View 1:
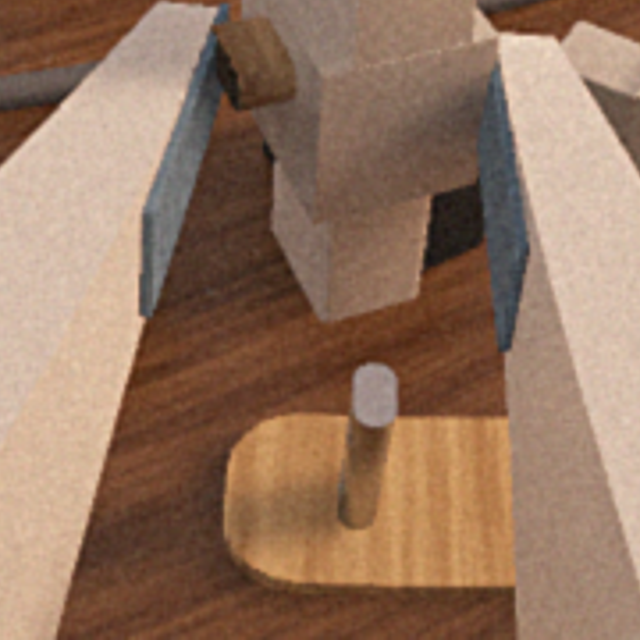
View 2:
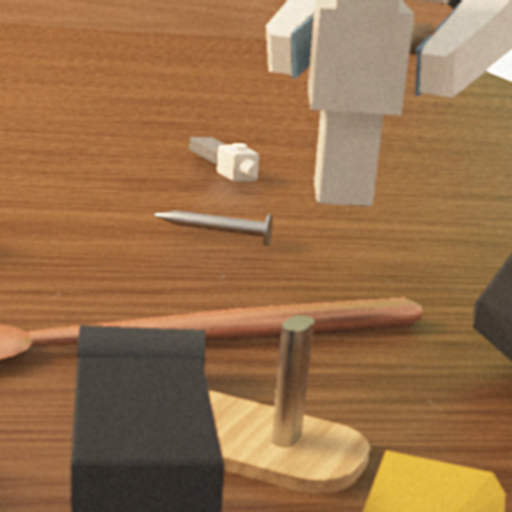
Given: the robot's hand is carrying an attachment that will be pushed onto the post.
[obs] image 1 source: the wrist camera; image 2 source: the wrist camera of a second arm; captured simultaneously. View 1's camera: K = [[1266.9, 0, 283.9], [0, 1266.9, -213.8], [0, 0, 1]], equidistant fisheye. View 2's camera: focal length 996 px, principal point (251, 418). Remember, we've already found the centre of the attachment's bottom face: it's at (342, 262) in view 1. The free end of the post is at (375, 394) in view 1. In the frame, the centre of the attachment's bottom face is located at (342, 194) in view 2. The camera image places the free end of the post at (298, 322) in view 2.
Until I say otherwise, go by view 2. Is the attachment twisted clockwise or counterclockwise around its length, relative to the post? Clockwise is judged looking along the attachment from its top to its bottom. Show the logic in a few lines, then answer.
Across its bottom, its midline runs from (315, 192) to (369, 196)
Matched to the post, that would run from (317, 189) to (368, 199)
So it's rolled about 23° counterclockwise
Final answer: Counterclockwise
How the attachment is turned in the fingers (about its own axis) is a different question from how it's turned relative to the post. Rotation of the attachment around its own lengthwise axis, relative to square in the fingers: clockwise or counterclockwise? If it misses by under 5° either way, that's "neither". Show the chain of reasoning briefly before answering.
Across its bottom, its midline runs from (315, 192) to (369, 196)
Square in the fingers, that would run from (318, 189) to (367, 199)
So it's rolled about 27° counterclockwise
Final answer: Counterclockwise
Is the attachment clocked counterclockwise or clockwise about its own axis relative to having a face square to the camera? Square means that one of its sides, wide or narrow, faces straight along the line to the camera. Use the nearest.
Counterclockwise
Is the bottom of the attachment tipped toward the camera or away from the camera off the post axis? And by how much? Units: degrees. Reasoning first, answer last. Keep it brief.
If it were straight, the attachment would be seen about 77° from end-on
It's seen about 74° from end-on
Its top leans 77 - 74 = 3° toward the camera, so its bottom points away from the camera
Final answer: Away, 3°
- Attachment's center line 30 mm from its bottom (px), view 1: (361, 51)
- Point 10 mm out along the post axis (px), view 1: (382, 350)
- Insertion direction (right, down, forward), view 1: [-0.04, 0.88, 0.48]
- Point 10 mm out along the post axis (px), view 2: (302, 279)
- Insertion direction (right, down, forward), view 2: [-0.07, 0.89, 0.44]
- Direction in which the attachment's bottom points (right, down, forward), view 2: [-0.06, 0.87, 0.49]
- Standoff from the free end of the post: 29.3 mm
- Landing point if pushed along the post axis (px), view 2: (327, 325)
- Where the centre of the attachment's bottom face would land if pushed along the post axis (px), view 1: (326, 406)
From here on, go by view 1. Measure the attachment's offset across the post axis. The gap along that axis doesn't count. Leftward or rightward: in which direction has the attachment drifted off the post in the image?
Leftward
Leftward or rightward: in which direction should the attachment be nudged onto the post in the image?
Rightward
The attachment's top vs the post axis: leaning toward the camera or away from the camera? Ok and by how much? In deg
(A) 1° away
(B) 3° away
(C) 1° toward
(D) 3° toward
B
